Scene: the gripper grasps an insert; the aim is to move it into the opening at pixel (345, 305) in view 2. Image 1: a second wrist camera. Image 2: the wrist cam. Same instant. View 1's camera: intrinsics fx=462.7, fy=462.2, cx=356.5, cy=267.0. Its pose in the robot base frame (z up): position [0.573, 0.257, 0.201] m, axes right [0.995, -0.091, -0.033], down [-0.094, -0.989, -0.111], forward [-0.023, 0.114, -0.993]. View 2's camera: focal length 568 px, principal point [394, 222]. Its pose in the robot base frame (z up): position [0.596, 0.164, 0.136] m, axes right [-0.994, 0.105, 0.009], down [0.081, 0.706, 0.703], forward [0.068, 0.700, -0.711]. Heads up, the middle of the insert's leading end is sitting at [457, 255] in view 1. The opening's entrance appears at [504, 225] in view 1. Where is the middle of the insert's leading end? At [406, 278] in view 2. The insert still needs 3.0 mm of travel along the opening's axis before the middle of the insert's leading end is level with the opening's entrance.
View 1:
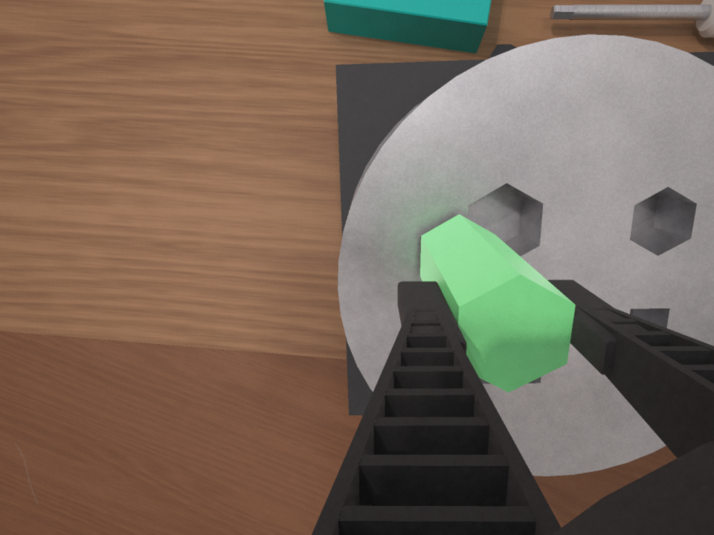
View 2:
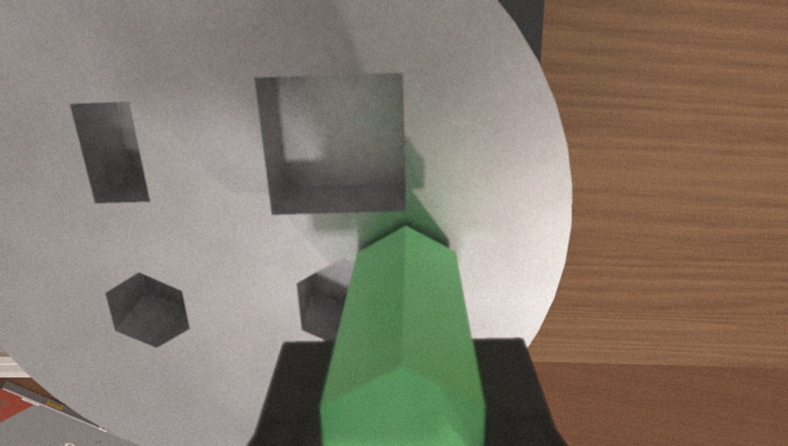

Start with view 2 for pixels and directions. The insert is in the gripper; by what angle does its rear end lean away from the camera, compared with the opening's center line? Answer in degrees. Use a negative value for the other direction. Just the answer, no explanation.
-3
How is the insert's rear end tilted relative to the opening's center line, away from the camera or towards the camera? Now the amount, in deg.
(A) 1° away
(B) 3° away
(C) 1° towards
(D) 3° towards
D
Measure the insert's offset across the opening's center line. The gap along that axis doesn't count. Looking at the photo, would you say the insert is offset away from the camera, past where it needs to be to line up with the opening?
No
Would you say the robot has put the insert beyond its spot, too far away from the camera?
No
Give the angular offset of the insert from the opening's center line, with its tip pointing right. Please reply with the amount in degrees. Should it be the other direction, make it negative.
+2
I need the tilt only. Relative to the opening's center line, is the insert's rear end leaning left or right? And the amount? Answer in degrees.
Left, 2°
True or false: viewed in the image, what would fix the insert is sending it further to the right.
False
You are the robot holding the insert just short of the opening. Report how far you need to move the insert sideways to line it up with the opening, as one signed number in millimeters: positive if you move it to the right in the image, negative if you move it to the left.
-15 mm
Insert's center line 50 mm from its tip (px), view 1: [500, 316]
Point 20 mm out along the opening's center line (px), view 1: [523, 237]
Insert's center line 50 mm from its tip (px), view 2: [403, 402]
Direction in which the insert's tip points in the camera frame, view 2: [0.03, -0.34, 0.94]
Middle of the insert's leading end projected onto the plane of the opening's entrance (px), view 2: [406, 273]
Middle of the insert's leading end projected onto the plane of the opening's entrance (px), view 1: [455, 253]
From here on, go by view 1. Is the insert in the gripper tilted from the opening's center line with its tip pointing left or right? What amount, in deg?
Left, 2°
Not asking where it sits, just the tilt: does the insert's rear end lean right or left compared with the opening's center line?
Right
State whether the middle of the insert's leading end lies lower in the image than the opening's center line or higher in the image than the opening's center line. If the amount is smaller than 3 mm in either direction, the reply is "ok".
Lower
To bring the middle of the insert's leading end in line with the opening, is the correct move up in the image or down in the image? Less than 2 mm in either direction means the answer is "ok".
Up
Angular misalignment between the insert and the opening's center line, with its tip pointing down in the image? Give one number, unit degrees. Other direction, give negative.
-3
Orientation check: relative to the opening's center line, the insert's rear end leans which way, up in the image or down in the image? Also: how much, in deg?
Down, 3°
